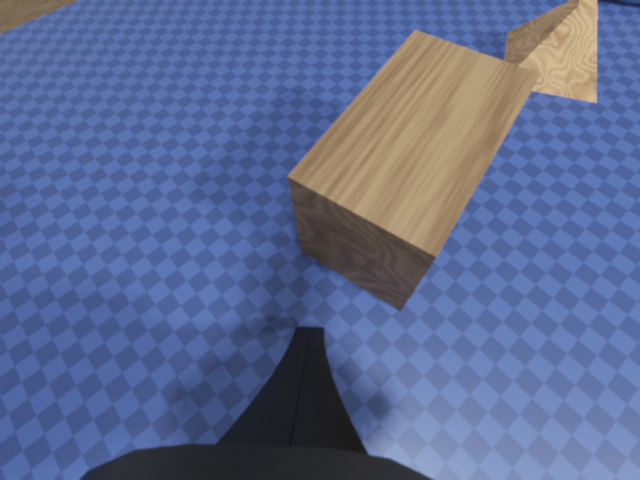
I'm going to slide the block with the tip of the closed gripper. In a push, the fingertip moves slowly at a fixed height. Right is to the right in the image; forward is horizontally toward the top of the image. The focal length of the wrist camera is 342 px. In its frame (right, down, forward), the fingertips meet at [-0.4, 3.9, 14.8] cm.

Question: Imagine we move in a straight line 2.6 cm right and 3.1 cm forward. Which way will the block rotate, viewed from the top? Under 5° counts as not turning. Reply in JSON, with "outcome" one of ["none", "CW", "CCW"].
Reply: {"outcome": "none"}
